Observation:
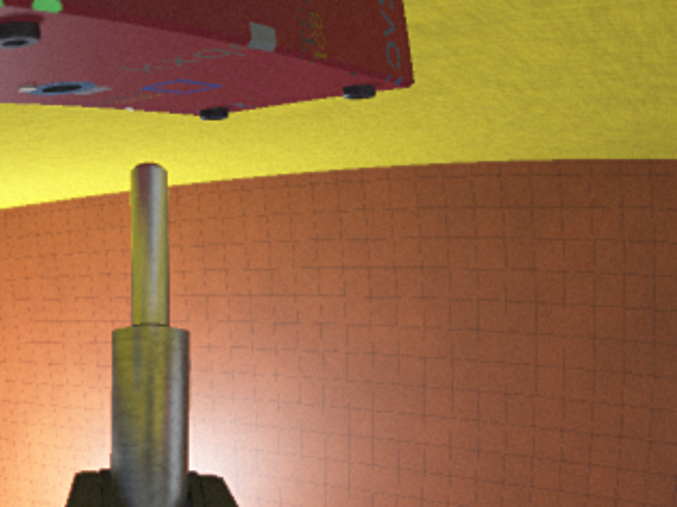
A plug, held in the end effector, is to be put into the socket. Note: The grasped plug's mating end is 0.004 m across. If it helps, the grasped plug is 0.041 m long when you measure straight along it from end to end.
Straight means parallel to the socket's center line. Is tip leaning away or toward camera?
away
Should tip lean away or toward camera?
toward
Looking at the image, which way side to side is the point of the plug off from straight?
Right
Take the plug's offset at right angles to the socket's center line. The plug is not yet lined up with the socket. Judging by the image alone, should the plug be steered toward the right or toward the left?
Toward the left
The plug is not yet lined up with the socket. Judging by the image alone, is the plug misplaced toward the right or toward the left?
Toward the right
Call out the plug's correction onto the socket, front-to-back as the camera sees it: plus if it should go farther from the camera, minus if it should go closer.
+4.2 mm
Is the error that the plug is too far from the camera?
No
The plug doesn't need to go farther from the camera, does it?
Yes, it does.
